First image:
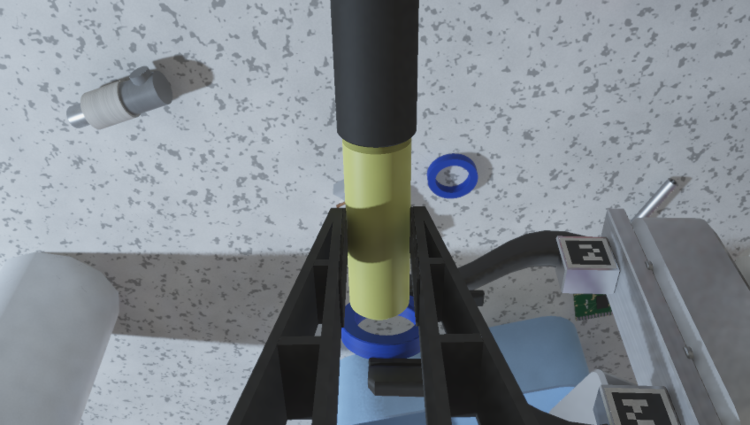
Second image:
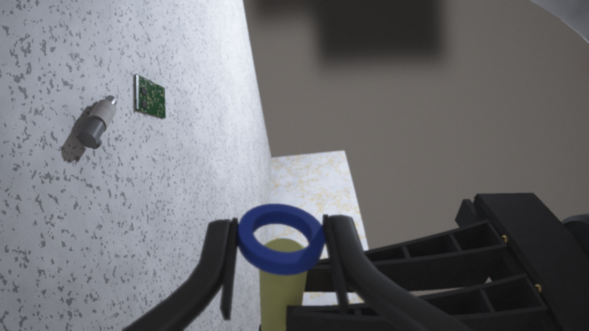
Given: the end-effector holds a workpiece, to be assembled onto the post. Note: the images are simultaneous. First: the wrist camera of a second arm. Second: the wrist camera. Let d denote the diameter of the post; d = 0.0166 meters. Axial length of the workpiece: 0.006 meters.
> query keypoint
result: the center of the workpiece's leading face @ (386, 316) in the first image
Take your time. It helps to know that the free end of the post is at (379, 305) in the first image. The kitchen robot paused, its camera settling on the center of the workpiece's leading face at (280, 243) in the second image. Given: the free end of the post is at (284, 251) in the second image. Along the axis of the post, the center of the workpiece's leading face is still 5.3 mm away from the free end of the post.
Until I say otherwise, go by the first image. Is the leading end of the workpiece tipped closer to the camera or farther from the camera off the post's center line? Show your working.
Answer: Leading end at (386, 316)
10 mm back along its center line: (386, 344)
If it were straight, that would be at (386, 342)
The difference has a component of 2.6 px closer to the camera
At about 2.37 px/mm, that's 2.6 / 2.37 = 1.1 mm
Its rear end leans asin(1.1 / 10) = 6° that way, so its leading end points farther from the camera
So: farther
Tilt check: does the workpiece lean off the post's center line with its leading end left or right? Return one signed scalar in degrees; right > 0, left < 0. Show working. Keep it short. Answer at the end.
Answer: Leading end at (386, 316)
10 mm back along its center line: (386, 344)
If it were straight, that would be at (386, 342)
The difference has a component of 0.1 px left
At about 3.39 px/mm, that's 0.1 / 3.39 = 0.0 mm
Its rear end leans asin(0.0 / 10) = 0° that way
So: 0
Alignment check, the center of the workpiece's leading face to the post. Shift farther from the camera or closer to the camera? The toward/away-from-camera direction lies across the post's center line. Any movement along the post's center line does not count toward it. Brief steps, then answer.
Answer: The first image: leading end at (386, 316), post at (379, 305)
The second image: leading end at (280, 243), post at (284, 251)
Let g be the gap along the axis, d the offset away from the first image's camera, and s the offset to the right in the first image
s ≈ 1.8 mm
In the first image it looks 3.2 mm out along the axis: 0.77 g - 0.64 d = 3.2
In the second image it looks -1.3 mm across the axis (right is positive): -1.0 d + 0.03 s = -1.3
Solving: g = 5.3 mm, d = 1.4 mm
So: closer
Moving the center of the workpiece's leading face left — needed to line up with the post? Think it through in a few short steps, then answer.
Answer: Leading end at (386, 316), post at (379, 305)
Gap along the axis ≈ 5.3 mm
Pushed straight on, it lands at (385, 301)
Its miss has a component of 6.4 px right
Scale that way ≈ 3.55 px/mm
Offset = 6.4 / 3.55 = 1.8 mm
So: yes
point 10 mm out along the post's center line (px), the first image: (380, 331)
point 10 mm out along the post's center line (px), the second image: (285, 228)
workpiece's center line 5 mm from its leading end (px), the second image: (282, 231)
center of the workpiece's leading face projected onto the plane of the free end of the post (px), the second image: (279, 254)
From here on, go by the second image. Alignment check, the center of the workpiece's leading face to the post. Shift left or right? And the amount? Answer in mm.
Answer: 1.4 mm right
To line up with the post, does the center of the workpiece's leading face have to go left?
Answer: no
